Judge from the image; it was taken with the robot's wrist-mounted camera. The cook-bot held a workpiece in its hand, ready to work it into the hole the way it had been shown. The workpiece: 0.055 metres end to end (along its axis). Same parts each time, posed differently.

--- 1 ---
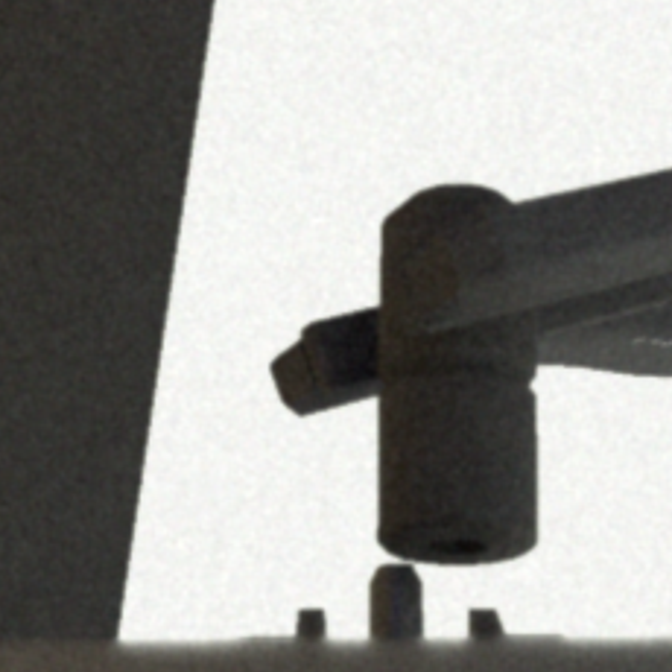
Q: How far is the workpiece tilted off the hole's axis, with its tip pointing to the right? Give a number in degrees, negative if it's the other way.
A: -1

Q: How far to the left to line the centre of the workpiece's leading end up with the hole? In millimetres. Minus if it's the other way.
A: -4

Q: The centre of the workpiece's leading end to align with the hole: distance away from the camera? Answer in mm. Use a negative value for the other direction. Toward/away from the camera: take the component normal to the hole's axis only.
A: 0

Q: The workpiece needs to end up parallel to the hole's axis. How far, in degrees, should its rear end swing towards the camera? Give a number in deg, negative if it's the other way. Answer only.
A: 0

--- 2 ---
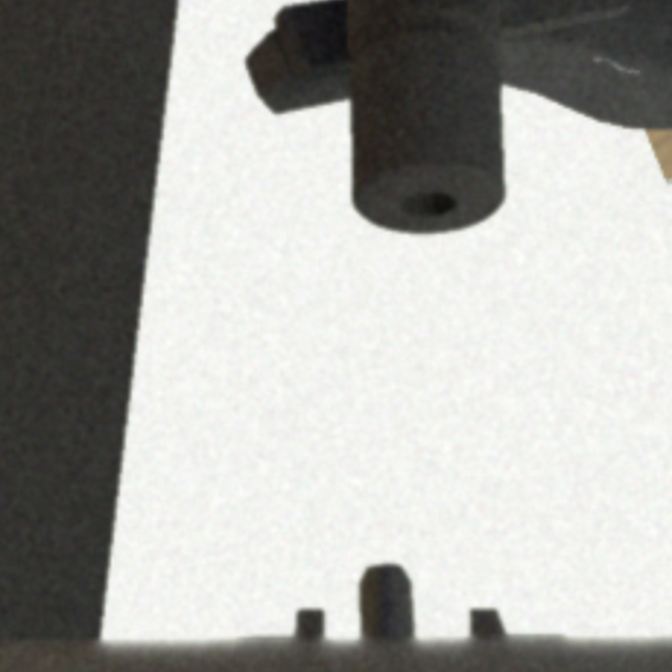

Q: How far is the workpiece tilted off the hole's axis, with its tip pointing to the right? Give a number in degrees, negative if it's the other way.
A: -2

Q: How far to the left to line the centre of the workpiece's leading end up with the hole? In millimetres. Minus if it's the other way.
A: -4

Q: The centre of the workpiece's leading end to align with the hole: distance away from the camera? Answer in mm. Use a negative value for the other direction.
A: 0

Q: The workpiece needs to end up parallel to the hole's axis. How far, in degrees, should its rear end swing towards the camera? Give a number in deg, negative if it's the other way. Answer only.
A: 2

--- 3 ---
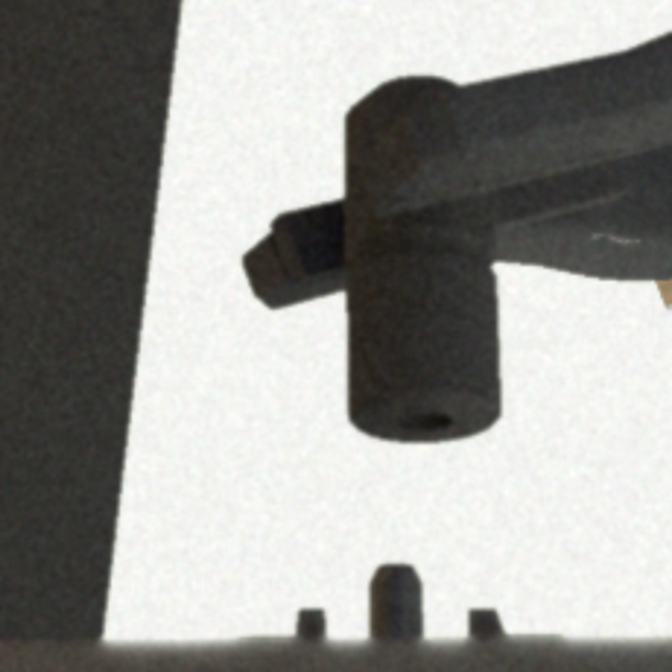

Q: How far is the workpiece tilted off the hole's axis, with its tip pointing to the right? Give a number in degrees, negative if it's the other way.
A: 0

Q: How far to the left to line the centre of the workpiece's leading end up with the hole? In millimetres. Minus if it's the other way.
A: -2

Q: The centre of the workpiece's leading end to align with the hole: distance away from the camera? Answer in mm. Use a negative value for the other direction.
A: 3

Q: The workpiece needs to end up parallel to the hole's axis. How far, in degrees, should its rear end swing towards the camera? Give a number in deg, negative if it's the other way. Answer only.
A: 0

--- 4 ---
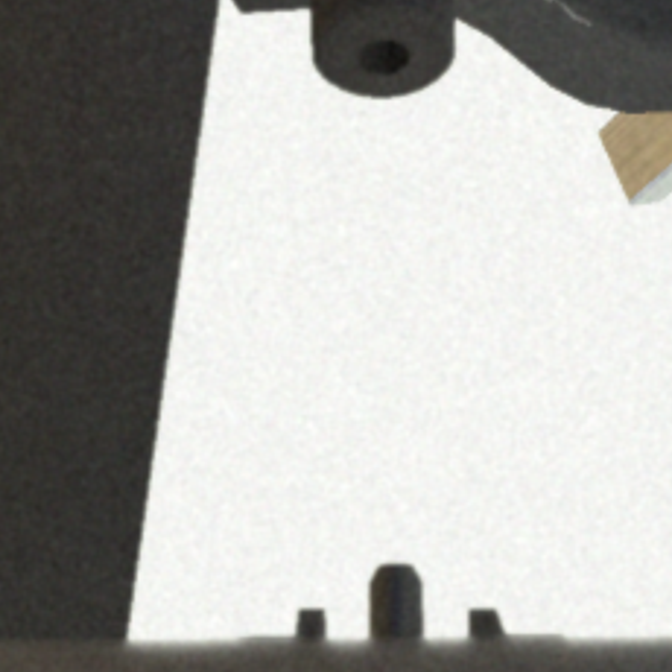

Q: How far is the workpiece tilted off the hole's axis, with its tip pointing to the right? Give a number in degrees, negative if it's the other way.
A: 1

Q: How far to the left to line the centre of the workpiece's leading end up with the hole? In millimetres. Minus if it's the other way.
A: 0

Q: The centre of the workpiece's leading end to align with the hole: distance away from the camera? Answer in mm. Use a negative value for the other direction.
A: -1

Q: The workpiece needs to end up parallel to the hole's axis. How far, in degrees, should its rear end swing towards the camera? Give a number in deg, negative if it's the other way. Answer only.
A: 8

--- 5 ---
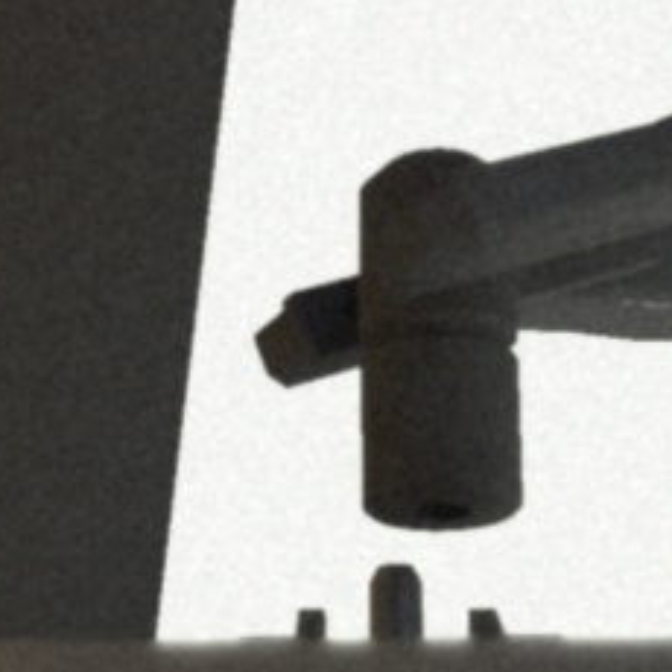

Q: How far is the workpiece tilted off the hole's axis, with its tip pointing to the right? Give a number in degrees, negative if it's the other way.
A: 0

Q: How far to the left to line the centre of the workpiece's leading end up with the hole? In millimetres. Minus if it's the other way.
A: -3

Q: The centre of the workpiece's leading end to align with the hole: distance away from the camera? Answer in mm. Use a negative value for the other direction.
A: -1

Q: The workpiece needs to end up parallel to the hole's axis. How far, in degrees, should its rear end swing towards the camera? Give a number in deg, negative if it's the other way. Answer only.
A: 0

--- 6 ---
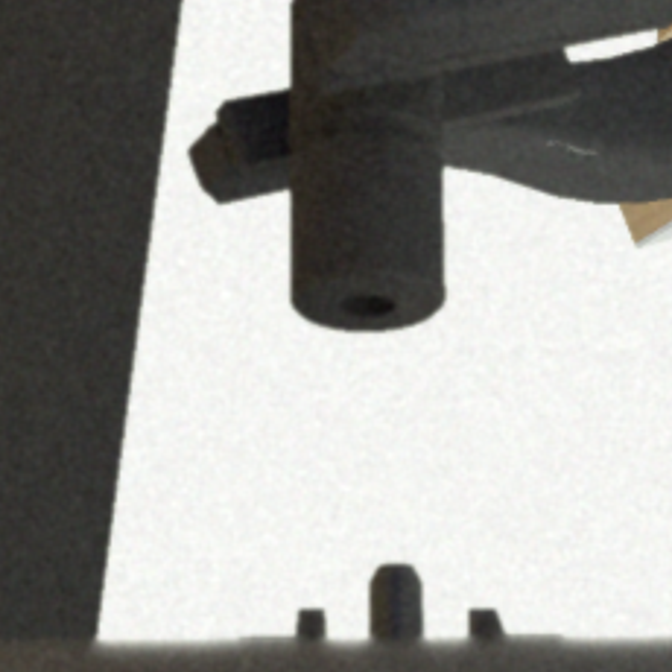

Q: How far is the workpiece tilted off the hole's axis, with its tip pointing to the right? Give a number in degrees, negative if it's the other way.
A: 0

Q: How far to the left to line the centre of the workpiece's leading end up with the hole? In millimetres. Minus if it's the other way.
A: 2

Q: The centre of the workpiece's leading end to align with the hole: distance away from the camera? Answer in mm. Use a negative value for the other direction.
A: 0

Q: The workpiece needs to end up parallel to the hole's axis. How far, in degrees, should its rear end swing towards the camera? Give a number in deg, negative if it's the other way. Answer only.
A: 0

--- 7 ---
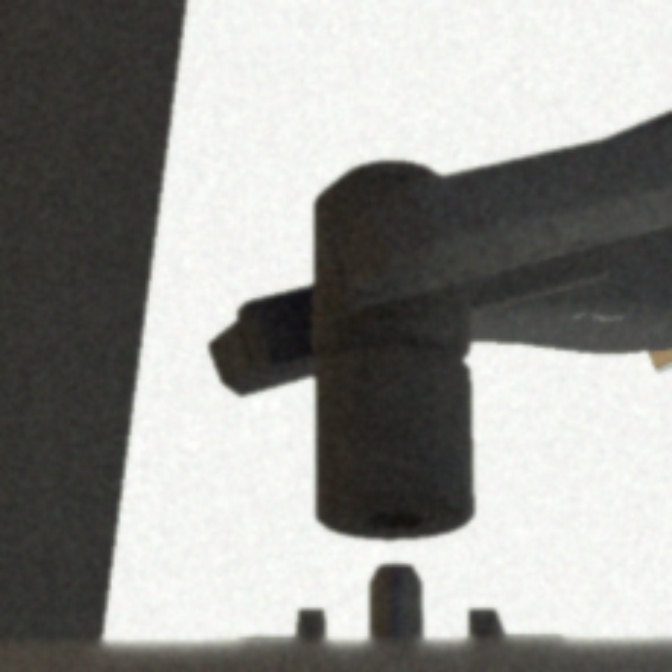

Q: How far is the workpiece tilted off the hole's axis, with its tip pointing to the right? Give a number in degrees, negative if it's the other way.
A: 0

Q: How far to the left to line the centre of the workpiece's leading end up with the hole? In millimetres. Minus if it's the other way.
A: 0

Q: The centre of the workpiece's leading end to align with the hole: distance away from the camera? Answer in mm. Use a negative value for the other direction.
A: 0

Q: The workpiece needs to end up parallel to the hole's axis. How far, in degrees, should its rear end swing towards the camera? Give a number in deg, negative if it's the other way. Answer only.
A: 0

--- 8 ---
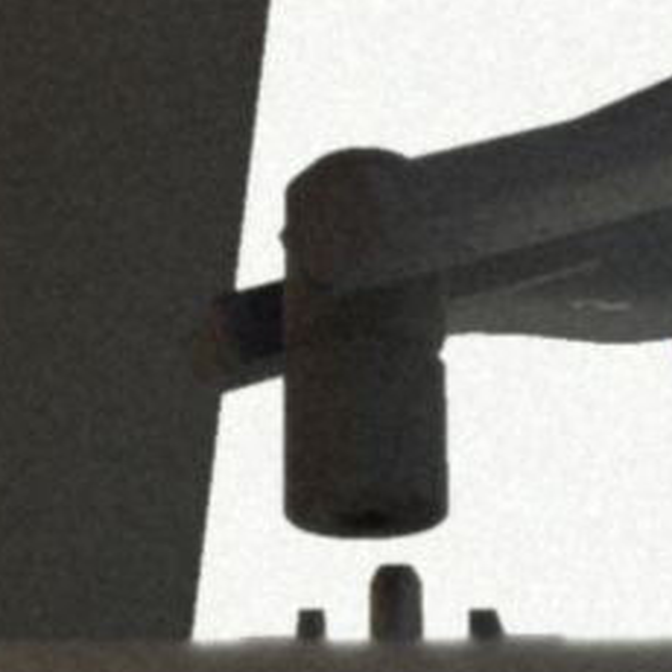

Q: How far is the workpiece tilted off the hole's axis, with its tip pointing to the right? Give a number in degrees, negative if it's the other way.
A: 0

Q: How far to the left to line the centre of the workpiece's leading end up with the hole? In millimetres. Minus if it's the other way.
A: 2

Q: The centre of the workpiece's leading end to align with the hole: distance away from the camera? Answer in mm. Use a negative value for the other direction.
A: -4

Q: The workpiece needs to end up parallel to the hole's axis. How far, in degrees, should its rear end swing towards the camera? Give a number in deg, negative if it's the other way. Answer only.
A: 0
